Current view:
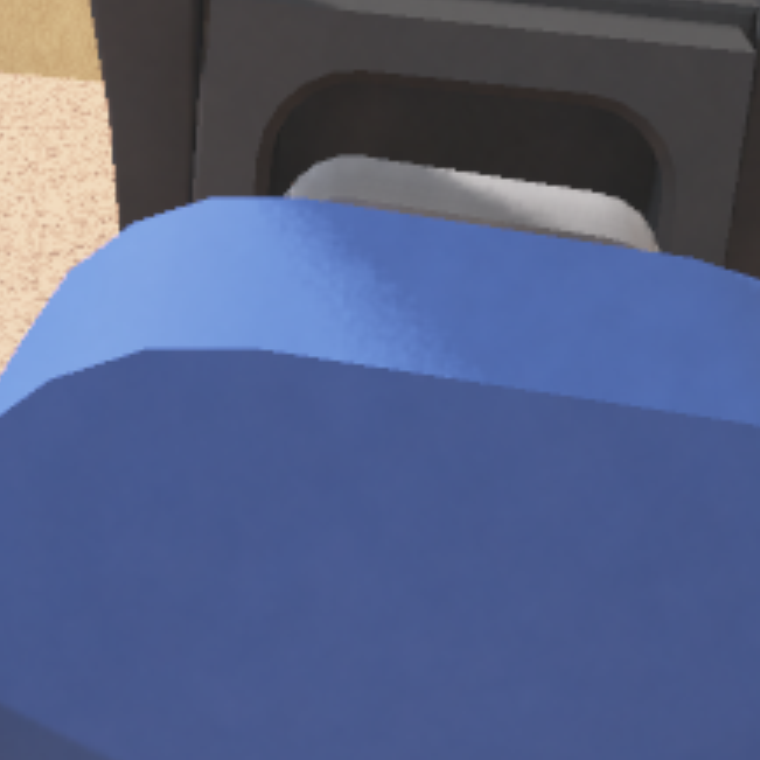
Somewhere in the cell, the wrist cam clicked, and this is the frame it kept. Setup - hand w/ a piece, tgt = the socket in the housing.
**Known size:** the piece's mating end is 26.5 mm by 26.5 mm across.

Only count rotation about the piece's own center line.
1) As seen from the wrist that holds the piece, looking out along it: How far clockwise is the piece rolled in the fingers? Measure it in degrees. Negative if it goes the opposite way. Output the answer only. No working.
8
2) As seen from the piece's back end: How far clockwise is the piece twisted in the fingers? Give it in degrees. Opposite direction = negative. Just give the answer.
8
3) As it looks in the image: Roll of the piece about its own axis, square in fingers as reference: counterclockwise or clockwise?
Clockwise
